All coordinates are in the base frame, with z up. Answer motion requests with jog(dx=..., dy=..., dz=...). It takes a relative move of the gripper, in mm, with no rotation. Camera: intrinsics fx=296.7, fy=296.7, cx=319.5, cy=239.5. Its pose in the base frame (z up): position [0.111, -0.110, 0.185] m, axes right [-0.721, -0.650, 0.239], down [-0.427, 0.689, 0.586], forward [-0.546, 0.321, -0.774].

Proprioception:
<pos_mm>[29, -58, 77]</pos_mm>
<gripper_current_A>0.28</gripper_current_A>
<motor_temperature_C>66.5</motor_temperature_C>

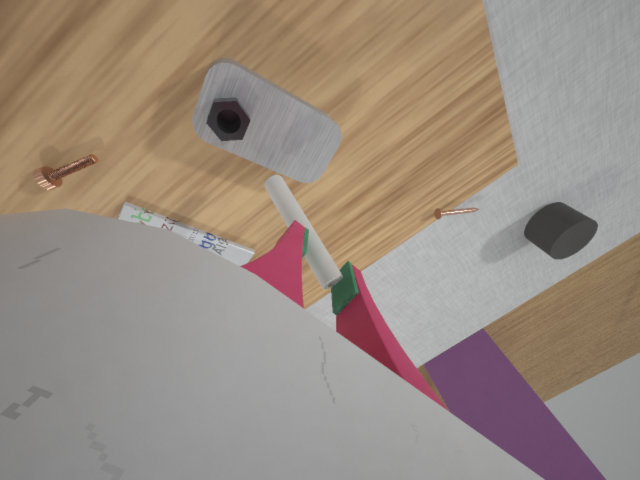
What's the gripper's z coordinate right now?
77
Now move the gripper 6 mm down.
jog(dx=0, dy=0, dz=-6)
